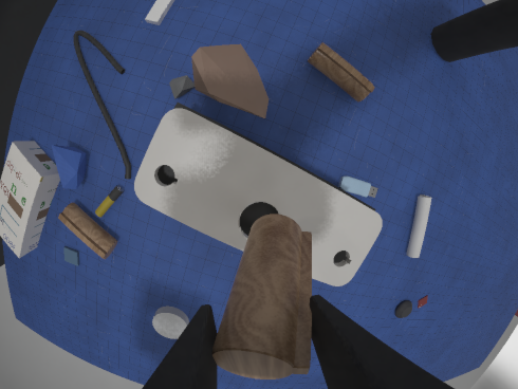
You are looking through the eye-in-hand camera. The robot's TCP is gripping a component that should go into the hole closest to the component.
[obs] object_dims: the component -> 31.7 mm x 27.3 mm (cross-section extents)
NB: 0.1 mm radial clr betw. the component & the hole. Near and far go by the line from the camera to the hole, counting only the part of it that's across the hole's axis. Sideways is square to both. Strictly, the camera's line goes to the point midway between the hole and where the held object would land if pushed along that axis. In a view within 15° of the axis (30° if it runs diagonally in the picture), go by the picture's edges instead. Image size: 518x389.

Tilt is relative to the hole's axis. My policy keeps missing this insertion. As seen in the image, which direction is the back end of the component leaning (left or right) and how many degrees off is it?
Left, 21 degrees

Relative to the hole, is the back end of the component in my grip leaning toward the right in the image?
No

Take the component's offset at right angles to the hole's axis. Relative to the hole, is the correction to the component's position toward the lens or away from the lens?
Away from the lens

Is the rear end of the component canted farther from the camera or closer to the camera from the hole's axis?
Farther

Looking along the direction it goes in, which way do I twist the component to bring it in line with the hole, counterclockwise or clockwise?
Twist it 30° clockwise.
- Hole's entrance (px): (260, 222)
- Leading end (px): (276, 235)
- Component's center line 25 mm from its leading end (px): (270, 269)
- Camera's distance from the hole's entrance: 15.9 cm
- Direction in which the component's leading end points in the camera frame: [0.13, -0.45, 0.89]
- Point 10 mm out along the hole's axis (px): (262, 227)
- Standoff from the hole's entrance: 33.0 mm
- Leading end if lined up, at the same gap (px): (267, 242)
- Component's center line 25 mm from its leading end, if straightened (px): (286, 255)
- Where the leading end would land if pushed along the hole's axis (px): (267, 217)
